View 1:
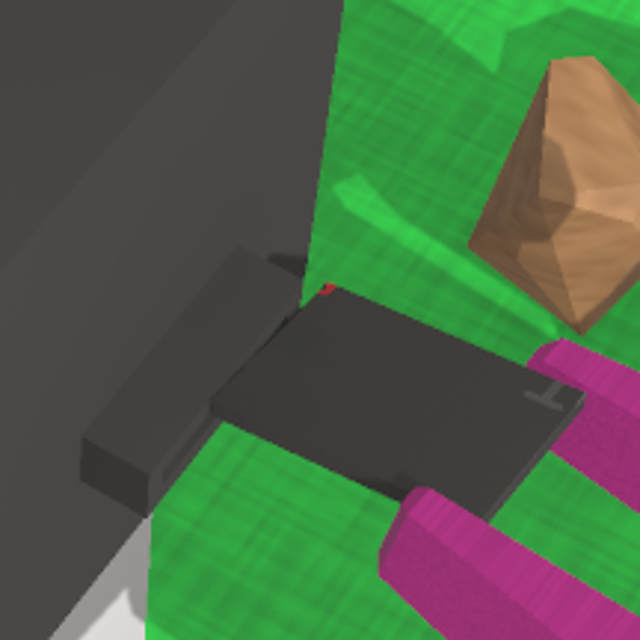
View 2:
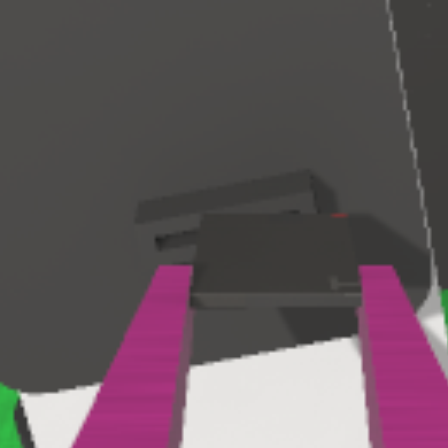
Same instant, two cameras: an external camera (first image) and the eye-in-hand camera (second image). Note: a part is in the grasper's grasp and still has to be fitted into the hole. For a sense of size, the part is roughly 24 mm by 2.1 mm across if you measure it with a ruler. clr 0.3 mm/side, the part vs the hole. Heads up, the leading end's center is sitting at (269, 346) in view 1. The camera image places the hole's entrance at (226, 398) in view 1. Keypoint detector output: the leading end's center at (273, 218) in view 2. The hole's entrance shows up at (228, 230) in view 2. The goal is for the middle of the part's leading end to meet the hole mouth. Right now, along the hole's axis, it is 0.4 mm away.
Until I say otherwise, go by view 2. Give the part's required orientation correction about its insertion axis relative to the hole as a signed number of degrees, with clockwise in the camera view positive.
-11°
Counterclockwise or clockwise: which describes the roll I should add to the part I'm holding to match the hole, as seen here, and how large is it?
Counterclockwise, 11°.
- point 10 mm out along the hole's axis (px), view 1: (305, 442)
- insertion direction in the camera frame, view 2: [-0.03, -0.27, 0.96]
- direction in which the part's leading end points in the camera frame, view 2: [-0.01, -0.16, 0.99]
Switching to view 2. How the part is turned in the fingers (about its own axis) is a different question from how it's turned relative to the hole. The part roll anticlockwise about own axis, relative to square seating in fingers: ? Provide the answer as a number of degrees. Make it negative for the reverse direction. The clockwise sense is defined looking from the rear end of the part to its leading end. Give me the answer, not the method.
0
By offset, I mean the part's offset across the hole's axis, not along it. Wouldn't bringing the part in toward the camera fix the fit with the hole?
No
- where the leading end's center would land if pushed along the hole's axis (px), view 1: (266, 344)
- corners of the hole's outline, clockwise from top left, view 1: (287, 314), (285, 329), (162, 485), (163, 470)
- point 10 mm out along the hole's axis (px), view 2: (227, 260)
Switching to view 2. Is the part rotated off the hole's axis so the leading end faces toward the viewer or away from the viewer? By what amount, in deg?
away, 7°
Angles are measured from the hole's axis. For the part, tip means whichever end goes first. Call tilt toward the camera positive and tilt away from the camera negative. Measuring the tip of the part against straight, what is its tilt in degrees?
-7°
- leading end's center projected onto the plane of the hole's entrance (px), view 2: (273, 217)
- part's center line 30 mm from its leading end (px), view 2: (275, 294)
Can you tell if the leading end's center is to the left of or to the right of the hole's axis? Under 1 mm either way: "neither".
right
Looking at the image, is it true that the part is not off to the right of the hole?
No
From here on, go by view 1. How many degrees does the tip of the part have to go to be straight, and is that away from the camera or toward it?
5°, toward the camera
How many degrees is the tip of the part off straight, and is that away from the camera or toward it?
5°, away from the camera
